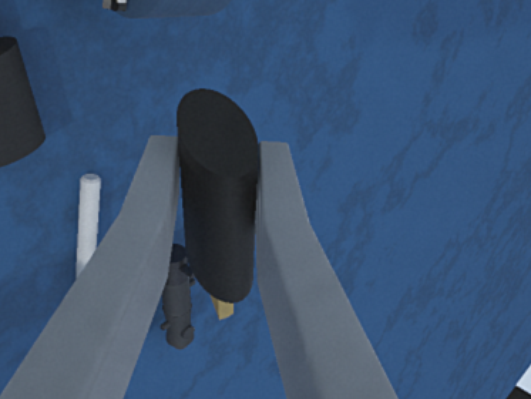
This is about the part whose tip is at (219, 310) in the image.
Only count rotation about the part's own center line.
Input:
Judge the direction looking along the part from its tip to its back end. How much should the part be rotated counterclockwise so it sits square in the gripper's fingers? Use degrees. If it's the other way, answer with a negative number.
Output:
20
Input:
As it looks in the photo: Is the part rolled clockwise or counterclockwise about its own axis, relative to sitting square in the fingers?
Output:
counterclockwise
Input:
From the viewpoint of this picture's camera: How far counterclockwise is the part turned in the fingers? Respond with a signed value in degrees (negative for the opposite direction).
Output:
20
